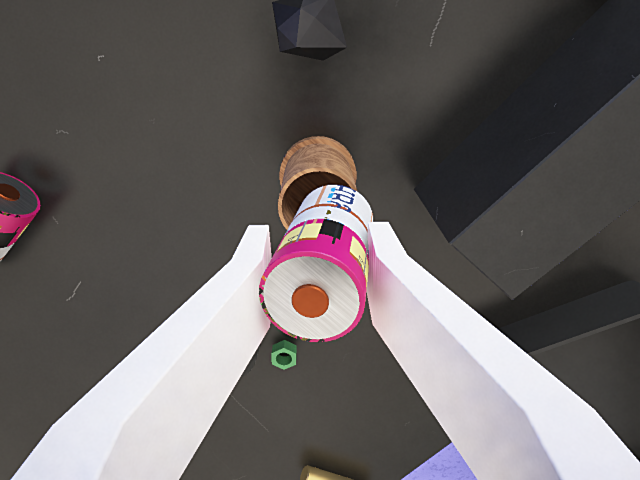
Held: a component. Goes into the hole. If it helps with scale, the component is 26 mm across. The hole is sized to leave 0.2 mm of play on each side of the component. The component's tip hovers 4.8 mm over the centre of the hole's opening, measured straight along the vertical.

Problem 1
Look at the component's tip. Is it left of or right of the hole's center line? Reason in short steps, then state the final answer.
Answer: Tip at (335, 220), hole at (319, 207)
Gap along the axis ≈ 4.8 mm
Pushed straight in, it lands at (334, 215)
Its miss has a component of 15.2 px right
Scale that way ≈ 2.82 px/mm
Offset = 15.2 / 2.82 = 5.4 mm
Final answer: right
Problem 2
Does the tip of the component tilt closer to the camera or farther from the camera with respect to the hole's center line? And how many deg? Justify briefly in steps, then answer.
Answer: Tip at (335, 220)
50 mm back along its center line: (310, 299)
If it were straight, that would be at (345, 302)
The difference has a component of 4.0 px closer to the camera
At about 3.48 px/mm, that's 4.0 / 3.48 = 1.1 mm
Its back end leans asin(1.1 / 50) = 1° that way, so its tip points farther from the camera
Final answer: farther, 1°
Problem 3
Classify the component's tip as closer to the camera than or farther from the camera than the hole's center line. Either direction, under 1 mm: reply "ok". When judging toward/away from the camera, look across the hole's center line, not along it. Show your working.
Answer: Tip at (335, 220), hole at (319, 207)
Gap along the axis ≈ 4.8 mm
Pushed straight in, it lands at (334, 215)
Its miss has a component of 8.8 px farther from the camera
Scale that way ≈ 2.61 px/mm
Offset = 8.8 / 2.61 = 3.4 mm
Final answer: farther
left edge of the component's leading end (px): (299, 221)
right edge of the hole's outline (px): (356, 204)
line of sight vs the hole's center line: 22°
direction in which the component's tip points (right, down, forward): [0.15, -0.42, 0.89]
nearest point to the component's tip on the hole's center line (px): (319, 212)
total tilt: 10°
